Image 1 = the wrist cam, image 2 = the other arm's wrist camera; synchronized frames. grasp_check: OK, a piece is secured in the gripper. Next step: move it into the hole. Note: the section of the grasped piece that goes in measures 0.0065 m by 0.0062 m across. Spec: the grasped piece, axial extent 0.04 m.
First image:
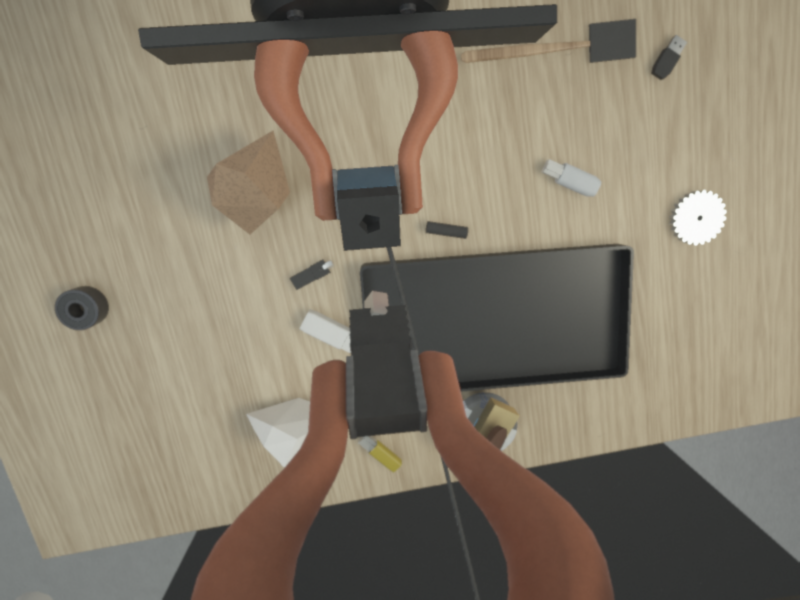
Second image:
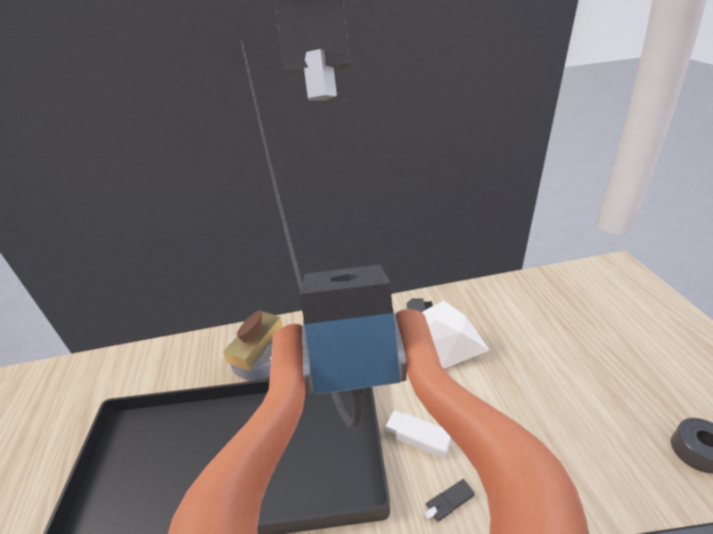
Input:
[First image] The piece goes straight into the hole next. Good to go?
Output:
Yes. It's lined up and straight, so slide it straight in.
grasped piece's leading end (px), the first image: (377, 299)
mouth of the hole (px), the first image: (370, 223)
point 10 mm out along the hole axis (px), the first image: (371, 239)
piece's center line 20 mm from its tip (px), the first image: (381, 353)
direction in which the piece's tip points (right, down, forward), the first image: [-0.09, -0.61, 0.78]
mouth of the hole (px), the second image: (343, 277)
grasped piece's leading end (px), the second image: (321, 97)
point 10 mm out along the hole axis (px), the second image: (338, 236)
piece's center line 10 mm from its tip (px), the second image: (315, 48)
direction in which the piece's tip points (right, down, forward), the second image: [0.11, 0.97, 0.21]
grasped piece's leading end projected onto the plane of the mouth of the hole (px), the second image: (343, 277)
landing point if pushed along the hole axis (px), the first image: (370, 224)
